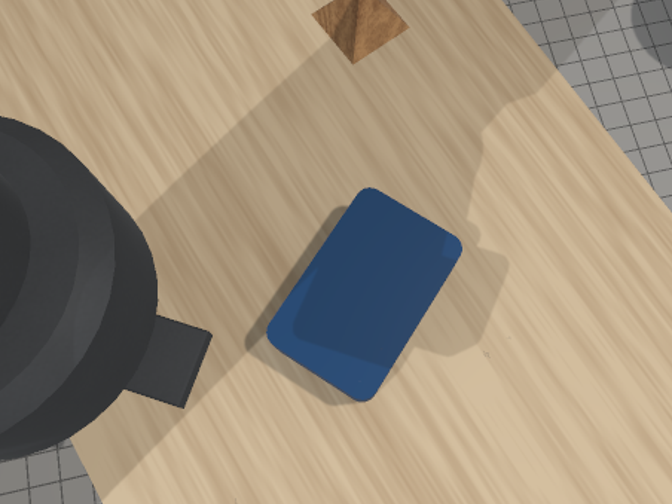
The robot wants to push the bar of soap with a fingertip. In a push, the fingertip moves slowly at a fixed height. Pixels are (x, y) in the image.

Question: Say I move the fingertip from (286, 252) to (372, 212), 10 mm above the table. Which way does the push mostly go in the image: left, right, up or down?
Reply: right

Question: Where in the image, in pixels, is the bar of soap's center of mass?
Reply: (366, 294)

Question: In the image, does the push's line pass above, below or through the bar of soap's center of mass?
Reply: Above it

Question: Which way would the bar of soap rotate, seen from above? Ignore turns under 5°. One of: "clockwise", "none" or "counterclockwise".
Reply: clockwise
